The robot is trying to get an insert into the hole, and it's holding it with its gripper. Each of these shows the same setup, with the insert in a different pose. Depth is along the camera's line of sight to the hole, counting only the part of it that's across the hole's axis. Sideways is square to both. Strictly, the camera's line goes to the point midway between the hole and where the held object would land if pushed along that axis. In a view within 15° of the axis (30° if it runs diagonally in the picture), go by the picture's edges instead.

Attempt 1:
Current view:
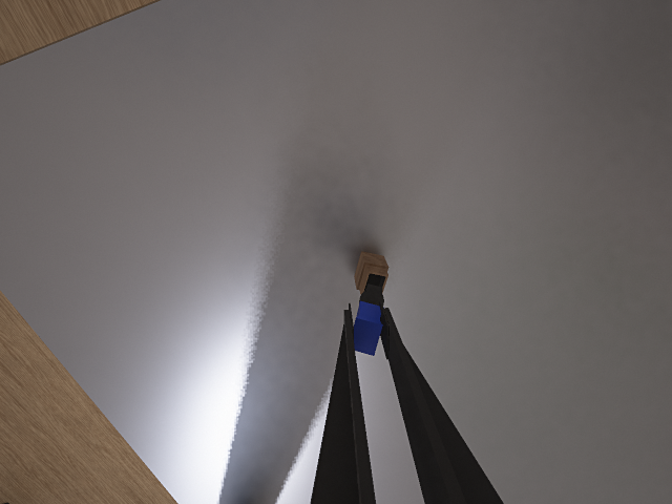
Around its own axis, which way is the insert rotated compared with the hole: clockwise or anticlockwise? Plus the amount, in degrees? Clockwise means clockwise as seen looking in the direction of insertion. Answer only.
anticlockwise, 3°

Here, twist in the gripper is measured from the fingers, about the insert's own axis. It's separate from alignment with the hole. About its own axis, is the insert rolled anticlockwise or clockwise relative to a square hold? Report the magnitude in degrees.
clockwise, 13°

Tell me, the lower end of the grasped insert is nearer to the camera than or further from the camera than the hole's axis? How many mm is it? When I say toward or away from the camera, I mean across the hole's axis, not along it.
nearer, 3.3 mm

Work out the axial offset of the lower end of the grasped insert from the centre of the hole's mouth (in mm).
19.9 mm

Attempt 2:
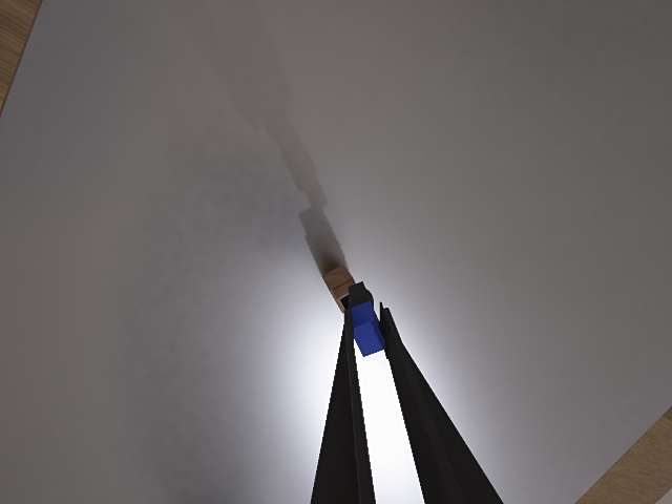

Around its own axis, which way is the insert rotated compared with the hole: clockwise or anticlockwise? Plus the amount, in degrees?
clockwise, 2°

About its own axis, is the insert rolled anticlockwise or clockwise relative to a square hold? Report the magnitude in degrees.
anticlockwise, 22°

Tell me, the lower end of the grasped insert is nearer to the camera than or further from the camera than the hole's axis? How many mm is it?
nearer, 7.4 mm

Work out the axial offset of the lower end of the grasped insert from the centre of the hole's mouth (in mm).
2.4 mm

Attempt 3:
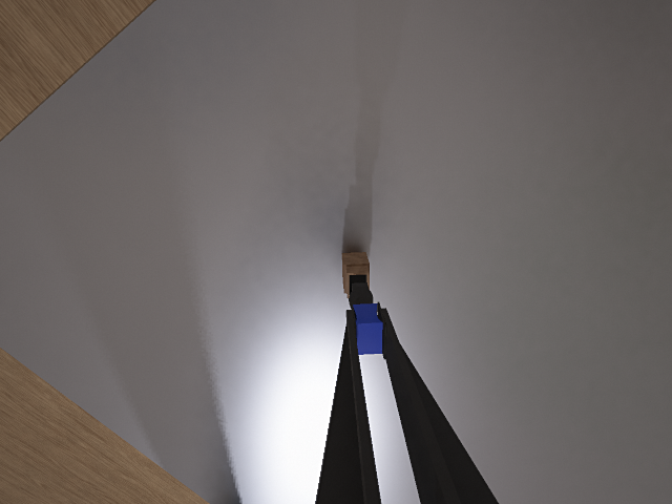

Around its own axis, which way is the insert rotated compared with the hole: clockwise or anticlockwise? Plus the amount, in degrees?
0°

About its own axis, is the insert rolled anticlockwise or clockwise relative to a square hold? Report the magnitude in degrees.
0°

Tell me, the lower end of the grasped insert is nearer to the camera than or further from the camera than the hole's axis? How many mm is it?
0.0 mm

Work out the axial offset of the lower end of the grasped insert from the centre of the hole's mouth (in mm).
11.1 mm
